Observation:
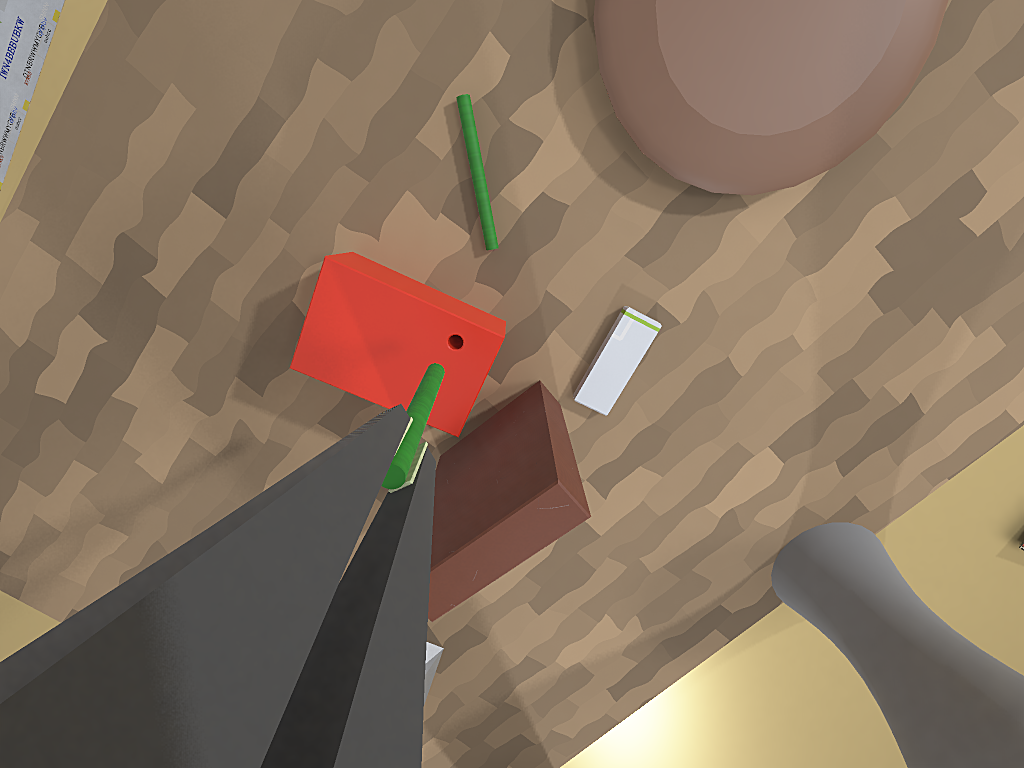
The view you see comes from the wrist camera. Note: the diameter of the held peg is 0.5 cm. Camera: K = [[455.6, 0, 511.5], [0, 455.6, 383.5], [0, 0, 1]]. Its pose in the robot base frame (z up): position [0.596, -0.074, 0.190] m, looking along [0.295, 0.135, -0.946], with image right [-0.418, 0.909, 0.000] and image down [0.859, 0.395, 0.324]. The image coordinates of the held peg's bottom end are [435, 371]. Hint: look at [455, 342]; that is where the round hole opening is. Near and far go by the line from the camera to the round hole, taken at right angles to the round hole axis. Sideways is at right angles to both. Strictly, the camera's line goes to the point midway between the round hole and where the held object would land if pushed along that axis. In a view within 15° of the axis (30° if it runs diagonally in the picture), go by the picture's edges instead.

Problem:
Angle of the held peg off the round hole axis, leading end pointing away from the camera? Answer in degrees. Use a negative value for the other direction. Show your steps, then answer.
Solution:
If it were straight, the held peg would be seen about 20° from end-on
It's seen about 21° from end-on
Its rear end leans 21 - 20 = 1° away from the camera, so its leading end points towards the camera
=> -1

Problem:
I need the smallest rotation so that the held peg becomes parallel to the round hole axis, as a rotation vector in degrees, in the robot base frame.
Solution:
[2, -1, 0]

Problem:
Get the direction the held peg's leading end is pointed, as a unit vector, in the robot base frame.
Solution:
[-0.03, -0.03, -1.00]

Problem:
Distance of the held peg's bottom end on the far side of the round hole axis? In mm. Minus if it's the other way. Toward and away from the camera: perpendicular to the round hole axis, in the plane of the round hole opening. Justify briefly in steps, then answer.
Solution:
Leading end at [435, 371], round hole at [455, 342]
Gap along the axis ≈ 40.0 mm
Pushed straight in, it lands at [453, 338]
Its miss has a component of 2.5 px towards the camera
Scale that way ≈ 2.67 px/mm
Offset = 2.5 / 2.67 = 0.9 mm
=> -0.9

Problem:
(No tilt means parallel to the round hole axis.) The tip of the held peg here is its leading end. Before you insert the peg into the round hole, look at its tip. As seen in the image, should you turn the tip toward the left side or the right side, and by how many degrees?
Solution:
The right side, 2 degrees

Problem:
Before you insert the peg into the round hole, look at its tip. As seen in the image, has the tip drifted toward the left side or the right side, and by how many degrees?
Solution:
The left side, 2 degrees

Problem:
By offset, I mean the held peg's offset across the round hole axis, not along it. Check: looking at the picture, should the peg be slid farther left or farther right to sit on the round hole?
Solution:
Farther right

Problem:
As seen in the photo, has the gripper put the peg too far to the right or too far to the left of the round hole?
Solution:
It has put it too far to the left.
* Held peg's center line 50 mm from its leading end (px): [395, 466]
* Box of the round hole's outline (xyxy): [447, 335, 463, 350]
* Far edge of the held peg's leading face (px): [431, 379]
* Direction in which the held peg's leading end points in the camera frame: [-0.01, -0.36, 0.93]
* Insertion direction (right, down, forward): [0.00, -0.32, 0.95]
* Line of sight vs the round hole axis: 15 deg
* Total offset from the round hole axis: 1.6 mm
